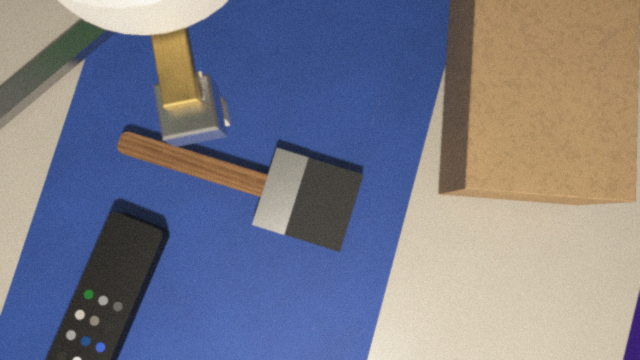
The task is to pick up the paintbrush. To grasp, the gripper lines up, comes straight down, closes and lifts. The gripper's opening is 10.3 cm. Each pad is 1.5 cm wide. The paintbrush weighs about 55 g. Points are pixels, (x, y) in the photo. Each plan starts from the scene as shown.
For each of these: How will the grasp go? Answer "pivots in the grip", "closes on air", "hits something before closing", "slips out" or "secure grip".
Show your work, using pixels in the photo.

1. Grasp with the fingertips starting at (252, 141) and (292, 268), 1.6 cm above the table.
Way in: clear.
Between the pads: nothing. They close 0.3 cm short of it.
Answer: closes on air

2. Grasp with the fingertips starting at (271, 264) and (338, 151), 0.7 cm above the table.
Way in: clear.
The fingers overlap it by 0.6 cm from their tips.
Width at the pads: 6.6 cm
Once gripped, the pads press on it about 10° from head-on.
Weight: about 55 g
Center of mass: (267, 187), 3.4 cm horizontally from the middle of where it's gripped
The pads can hold that.
Answer: secure grip
